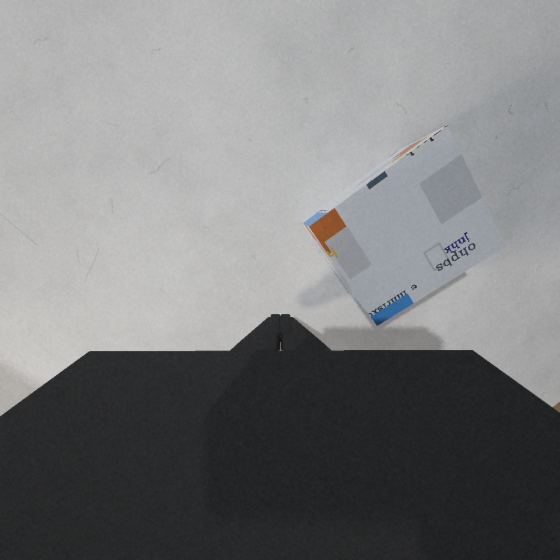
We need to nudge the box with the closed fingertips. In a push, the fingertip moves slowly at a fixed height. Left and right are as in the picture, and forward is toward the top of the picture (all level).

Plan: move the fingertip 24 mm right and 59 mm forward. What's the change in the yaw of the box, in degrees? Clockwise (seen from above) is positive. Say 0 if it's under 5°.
31

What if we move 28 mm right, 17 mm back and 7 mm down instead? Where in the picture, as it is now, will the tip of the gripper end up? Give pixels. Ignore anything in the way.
(325, 340)
